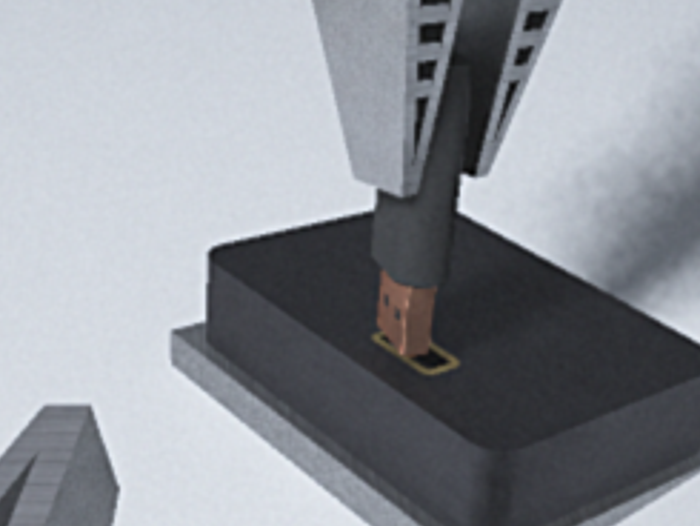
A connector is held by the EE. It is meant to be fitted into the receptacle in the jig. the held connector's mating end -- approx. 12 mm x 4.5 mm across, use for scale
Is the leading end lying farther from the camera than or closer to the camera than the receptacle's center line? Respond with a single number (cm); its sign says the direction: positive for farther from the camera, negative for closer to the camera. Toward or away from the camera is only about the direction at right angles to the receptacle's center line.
-0.22
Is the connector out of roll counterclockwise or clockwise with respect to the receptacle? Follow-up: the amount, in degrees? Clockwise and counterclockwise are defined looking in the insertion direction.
clockwise, 20 degrees
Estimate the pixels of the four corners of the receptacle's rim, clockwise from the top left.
(378,337), (402,329), (453,363), (428,371)
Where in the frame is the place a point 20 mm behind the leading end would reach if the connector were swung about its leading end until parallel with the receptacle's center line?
(414,222)
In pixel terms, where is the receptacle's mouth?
(415,350)
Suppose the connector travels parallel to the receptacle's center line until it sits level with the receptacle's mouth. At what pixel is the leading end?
(400,355)
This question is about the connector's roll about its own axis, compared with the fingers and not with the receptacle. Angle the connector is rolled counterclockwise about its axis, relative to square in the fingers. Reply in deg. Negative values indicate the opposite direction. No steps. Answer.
-28
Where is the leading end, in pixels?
(402,339)
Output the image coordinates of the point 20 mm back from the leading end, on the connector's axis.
(414,219)
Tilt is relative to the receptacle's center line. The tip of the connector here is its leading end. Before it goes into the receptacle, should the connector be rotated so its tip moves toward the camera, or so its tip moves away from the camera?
It should be rotated so its tip moves away from the camera.
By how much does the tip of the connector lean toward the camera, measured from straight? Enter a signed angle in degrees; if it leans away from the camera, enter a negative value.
4°
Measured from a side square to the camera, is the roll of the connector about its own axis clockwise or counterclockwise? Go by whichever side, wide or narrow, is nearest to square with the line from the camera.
counterclockwise
